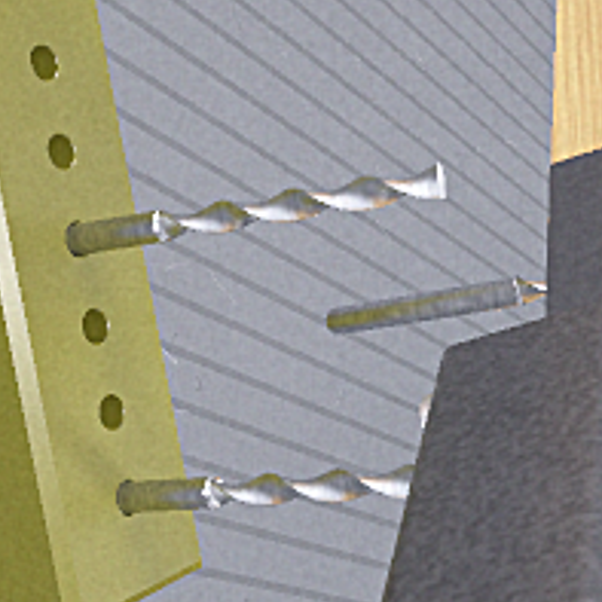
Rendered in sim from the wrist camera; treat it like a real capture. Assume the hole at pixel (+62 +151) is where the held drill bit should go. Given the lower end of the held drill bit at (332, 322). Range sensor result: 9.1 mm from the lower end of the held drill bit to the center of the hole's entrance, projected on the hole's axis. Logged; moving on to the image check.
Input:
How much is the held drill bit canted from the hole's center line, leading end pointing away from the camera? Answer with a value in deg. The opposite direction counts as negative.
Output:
+1
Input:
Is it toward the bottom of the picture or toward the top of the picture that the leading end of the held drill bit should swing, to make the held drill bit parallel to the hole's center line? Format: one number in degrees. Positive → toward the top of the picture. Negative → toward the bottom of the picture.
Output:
+2
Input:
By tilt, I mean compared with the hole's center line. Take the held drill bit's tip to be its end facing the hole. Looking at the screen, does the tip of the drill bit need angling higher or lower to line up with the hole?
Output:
Higher
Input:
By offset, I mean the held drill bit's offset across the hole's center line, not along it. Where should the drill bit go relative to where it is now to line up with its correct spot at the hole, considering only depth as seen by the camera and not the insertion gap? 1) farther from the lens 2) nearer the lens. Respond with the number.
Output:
2
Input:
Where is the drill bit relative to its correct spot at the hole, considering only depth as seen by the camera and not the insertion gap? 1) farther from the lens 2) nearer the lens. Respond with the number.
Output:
1
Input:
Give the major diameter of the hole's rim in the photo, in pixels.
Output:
36 px
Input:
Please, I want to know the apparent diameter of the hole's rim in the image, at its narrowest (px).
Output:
25 px
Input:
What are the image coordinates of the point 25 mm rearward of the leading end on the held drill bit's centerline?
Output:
(532, 289)
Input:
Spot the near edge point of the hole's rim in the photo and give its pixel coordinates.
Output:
(49, 152)
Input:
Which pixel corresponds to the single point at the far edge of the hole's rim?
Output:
(74, 151)
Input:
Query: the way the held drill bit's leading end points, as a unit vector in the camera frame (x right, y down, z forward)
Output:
[-0.89, 0.15, 0.43]
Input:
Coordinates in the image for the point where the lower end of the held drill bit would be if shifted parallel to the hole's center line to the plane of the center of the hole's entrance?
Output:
(265, 329)
